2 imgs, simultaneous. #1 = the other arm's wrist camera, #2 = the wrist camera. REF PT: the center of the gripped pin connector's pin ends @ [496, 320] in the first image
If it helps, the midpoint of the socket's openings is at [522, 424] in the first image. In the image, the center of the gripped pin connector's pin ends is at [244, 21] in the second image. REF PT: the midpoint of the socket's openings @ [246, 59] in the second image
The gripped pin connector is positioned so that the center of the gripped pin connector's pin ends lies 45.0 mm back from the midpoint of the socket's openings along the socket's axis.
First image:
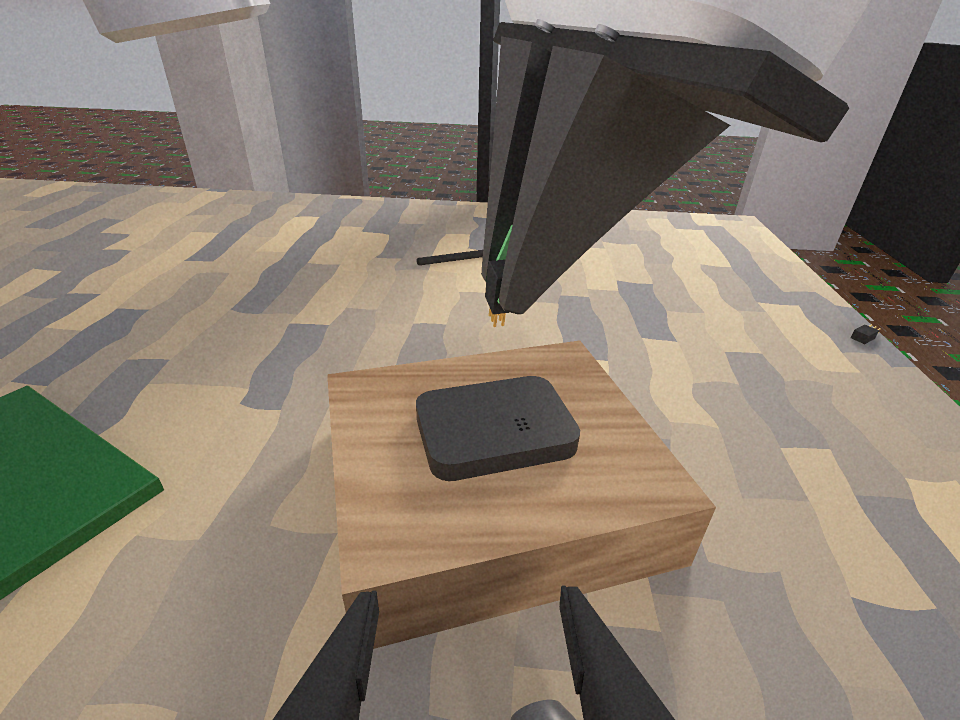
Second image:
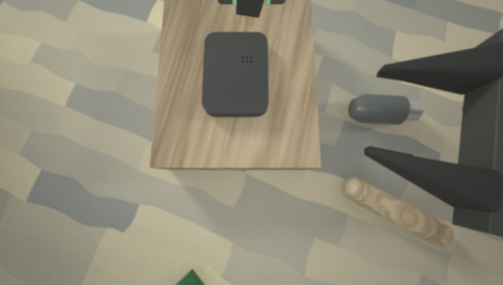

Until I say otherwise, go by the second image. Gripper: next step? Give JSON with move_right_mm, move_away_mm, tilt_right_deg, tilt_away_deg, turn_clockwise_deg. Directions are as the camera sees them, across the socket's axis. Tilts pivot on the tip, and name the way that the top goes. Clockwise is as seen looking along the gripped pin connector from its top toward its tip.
{"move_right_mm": 0.3, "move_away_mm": 12.0, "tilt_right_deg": -11, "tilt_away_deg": 1, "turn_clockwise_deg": 0}
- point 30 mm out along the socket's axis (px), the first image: [528, 355]
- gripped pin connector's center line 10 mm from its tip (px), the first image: [499, 294]
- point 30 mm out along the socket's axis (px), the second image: [245, 23]
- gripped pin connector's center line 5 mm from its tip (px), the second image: [247, 12]
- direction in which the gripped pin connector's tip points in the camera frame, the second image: [-0.20, 0.17, 0.97]
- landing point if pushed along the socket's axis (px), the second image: [247, 76]
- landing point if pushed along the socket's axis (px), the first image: [490, 429]
